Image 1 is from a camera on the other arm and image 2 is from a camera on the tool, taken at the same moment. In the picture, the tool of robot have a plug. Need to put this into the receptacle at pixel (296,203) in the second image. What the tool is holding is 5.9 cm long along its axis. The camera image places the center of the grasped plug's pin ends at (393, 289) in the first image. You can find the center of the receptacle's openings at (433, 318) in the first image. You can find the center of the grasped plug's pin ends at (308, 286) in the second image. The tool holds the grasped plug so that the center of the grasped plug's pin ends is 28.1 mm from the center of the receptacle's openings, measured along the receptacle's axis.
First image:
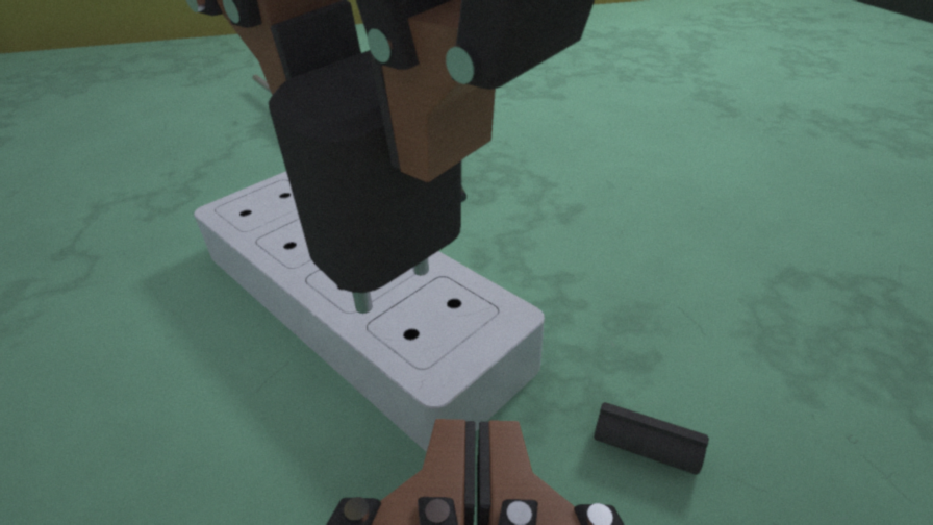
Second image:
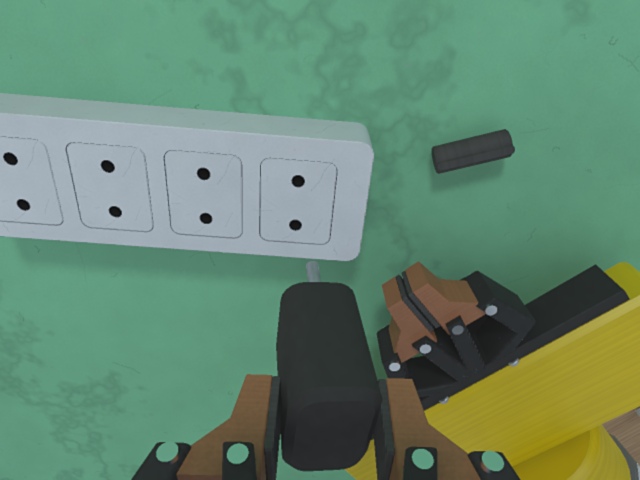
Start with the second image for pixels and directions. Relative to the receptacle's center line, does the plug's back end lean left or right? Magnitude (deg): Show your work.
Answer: Tip at (308, 286)
50 mm back along its center line: (326, 408)
If it were straight, that would be at (303, 400)
The difference has a component of 24.5 px right
At about 3.77 px/mm, that's 24.5 / 3.77 = 6.5 mm
Its back end leans asin(6.5 / 50) = 7° that way, so its tip points left
=> right, 7°
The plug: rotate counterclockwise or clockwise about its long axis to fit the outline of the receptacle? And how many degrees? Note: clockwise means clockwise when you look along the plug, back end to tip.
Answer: counterclockwise, 2°
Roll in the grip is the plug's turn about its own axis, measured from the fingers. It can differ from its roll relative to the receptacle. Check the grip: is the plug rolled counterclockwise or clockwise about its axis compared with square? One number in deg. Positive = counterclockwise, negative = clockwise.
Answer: -5
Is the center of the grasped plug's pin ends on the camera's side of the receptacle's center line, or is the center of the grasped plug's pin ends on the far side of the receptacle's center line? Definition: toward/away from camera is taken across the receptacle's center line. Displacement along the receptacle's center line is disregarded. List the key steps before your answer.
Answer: The second image: tip at (308, 286), receptacle at (296, 203)
The first image: tip at (393, 289), receptacle at (433, 318)
Let g be the gap along the axis, d the offset away from the second image's camera, and s the offset to the right in the second image
s ≈ 6.8 mm
In the second image it looks 28.5 mm out along the axis: 0.45 g + 0.89 d - 0.04 s = 28.5
In the first image it looks 8.8 mm out along the axis: 0.72 g - 0.44 d - 0.54 s = 8.8
Solving: g = 28.3 mm, d = 18.0 mm
=> far side
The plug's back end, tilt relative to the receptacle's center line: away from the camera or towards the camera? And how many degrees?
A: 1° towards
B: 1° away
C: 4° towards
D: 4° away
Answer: D
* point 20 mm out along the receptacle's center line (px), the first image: (428, 270)
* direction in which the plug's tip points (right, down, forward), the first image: [-0.02, 0.70, 0.72]
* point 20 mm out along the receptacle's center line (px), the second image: (293, 229)
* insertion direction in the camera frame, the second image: [0.01, -0.52, 0.86]
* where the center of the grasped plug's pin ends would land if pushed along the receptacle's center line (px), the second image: (310, 244)
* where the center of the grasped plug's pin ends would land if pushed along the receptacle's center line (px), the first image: (404, 360)
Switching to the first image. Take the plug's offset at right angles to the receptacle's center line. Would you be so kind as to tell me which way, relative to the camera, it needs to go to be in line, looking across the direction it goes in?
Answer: Away from the camera
